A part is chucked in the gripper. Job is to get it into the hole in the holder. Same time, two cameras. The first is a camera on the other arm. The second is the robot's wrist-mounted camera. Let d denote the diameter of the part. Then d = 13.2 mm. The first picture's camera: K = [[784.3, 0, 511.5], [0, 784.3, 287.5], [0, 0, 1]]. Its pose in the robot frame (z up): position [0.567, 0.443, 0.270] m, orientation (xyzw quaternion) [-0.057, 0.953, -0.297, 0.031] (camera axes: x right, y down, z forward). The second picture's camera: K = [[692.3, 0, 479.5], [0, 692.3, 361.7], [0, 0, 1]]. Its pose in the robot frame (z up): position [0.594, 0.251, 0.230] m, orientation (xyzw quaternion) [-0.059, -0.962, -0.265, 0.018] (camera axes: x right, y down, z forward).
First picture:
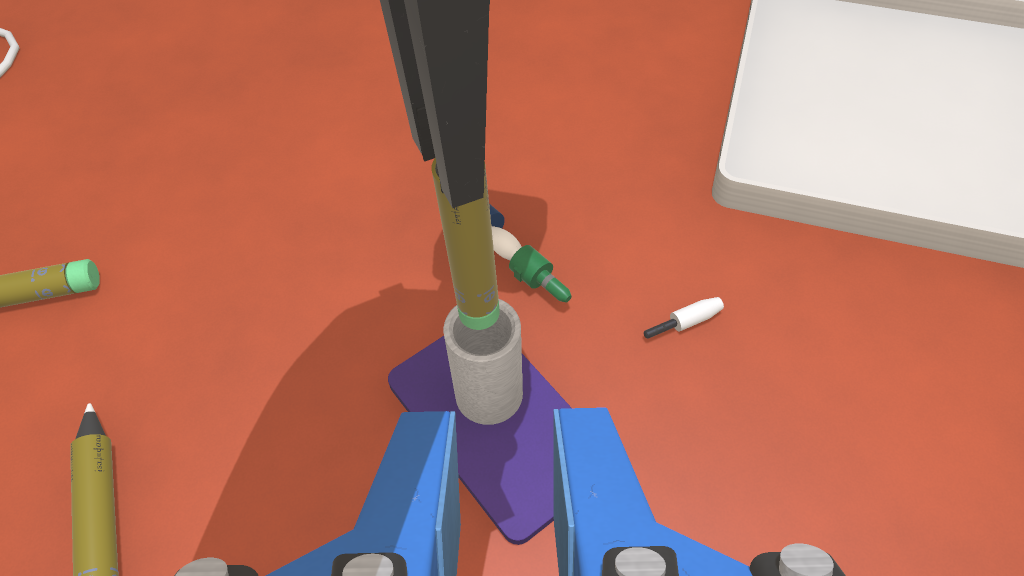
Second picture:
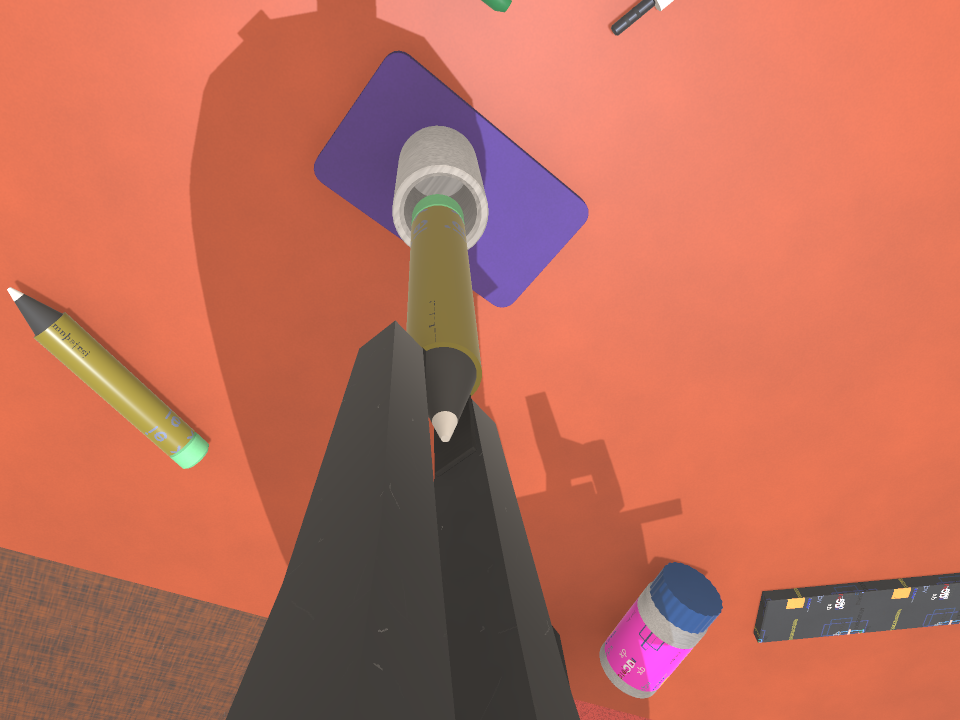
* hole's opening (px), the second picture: (440, 213)
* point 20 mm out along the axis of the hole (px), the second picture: (442, 240)
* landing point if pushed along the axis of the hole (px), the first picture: (480, 324)
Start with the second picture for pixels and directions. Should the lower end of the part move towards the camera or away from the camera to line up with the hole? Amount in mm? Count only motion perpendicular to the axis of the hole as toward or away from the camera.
1.1 mm away
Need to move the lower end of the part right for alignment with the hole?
yes
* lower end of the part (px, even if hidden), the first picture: (479, 313)
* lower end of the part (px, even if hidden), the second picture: (437, 217)
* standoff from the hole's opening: 6.5 mm
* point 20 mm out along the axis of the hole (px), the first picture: (478, 292)
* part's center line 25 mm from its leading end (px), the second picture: (439, 259)
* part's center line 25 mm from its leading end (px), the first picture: (473, 270)
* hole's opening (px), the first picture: (482, 327)
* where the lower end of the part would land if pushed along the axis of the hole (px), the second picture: (437, 209)
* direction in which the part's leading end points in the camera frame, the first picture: [0.04, 0.53, 0.85]
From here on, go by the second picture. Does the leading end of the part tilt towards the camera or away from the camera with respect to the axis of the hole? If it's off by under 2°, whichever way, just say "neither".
towards
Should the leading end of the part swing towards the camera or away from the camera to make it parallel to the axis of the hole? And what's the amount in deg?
3° away
